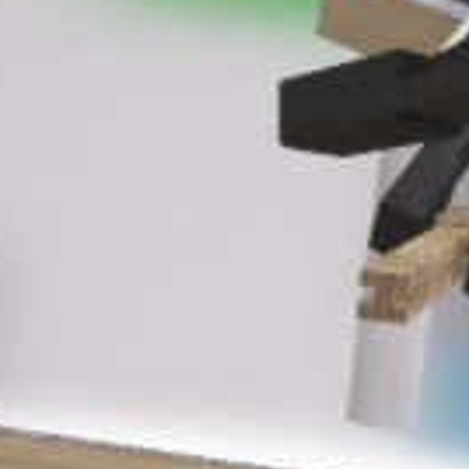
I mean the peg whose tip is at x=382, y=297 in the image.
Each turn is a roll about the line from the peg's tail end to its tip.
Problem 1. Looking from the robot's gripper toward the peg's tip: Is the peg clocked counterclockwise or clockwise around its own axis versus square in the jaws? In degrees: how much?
Clockwise, 19°
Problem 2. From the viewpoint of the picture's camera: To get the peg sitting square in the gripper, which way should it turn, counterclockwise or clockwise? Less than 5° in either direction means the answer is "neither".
Clockwise
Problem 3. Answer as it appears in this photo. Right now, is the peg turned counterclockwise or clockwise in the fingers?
Counterclockwise
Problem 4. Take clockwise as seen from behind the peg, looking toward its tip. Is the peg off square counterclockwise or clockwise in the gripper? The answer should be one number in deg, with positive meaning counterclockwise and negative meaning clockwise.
-19
